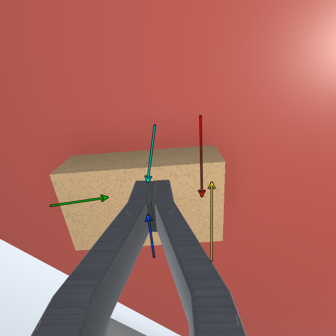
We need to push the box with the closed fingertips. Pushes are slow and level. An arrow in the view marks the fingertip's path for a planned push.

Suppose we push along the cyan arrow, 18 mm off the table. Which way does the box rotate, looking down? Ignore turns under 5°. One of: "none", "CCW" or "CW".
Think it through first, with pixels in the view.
The push goes from (154, 125) to (147, 181).
In the view, it goes mostly down.
The center of mass is at (145, 197).
The push's line passes through the center of mass.
Pushing down, through the center of mass, slides it with almost no turn.
Answer: none
